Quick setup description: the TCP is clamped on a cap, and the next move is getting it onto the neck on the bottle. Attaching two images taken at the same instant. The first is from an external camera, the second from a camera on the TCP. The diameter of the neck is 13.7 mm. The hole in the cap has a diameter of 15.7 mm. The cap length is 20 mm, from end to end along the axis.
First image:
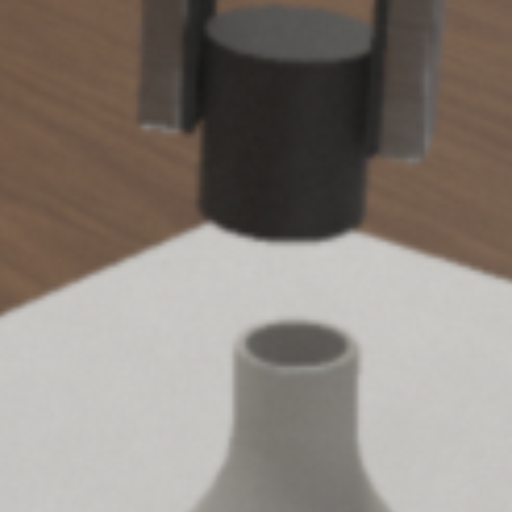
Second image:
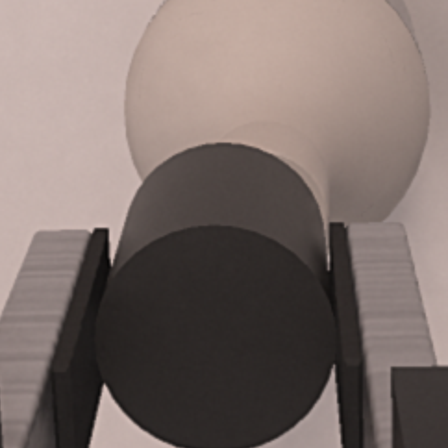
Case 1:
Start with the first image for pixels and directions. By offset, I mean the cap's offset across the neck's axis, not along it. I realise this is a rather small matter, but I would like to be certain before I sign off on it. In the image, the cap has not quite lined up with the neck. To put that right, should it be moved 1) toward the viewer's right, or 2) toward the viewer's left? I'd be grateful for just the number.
1
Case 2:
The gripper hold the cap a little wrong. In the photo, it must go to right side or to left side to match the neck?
Right side
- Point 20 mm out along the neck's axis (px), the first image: (299,170)
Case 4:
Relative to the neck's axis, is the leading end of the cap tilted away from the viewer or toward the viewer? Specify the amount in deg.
0.5 degrees away
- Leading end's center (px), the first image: (280,210)
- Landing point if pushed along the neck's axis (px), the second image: (235,186)
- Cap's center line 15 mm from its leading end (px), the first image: (289,80)
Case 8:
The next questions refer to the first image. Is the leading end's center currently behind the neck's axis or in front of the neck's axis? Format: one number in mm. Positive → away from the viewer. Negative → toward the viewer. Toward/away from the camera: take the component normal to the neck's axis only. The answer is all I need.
3
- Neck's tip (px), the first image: (296,344)
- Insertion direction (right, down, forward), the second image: [0.06, -0.14, 0.99]
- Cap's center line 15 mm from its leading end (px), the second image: (218,309)
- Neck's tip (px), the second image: (261,214)
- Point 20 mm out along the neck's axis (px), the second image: (248,298)
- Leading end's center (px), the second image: (224,238)
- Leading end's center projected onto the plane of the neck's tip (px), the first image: (278,330)
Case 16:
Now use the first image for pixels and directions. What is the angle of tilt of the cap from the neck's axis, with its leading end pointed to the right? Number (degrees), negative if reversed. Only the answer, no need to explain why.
-2.6
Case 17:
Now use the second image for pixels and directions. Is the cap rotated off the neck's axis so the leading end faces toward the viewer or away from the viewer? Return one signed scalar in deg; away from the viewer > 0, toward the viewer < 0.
0.5
